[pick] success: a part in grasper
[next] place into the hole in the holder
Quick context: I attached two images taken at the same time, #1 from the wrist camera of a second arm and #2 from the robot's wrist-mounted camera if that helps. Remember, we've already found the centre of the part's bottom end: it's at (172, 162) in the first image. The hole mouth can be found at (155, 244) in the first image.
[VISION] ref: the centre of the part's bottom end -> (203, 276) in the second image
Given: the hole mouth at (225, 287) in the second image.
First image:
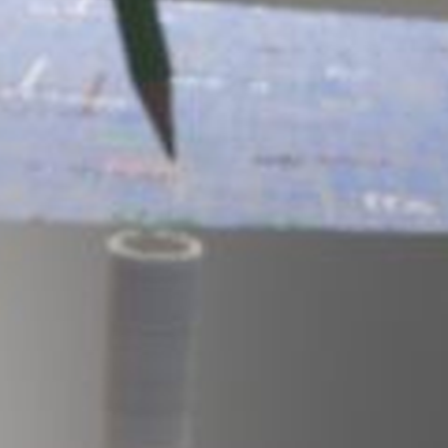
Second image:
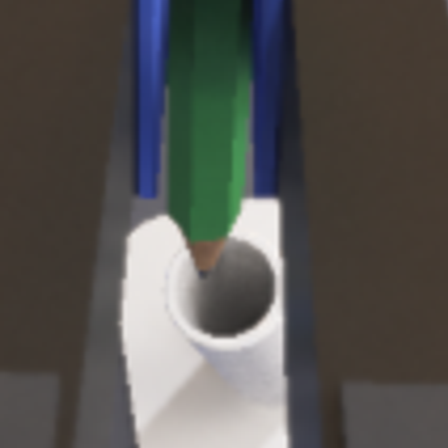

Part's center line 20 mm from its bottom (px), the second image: (206, 176)
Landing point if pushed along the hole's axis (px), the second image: (222, 301)
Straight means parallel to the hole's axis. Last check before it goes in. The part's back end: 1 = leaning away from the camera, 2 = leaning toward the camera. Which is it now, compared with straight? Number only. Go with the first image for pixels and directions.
1
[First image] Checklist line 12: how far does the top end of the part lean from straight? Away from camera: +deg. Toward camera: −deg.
10°
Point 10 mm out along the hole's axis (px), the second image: (211, 268)
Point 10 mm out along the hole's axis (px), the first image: (159, 184)
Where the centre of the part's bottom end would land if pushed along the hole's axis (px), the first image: (166, 246)
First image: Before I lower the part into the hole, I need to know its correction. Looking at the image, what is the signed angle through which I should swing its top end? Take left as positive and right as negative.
-17°
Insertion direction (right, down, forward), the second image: [0.17, 0.36, 0.92]
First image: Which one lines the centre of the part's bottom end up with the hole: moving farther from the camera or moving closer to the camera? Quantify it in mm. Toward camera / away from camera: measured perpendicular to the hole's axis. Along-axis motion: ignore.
0.4 mm farther
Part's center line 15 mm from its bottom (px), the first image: (150, 69)
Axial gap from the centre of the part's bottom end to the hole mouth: 13.9 mm
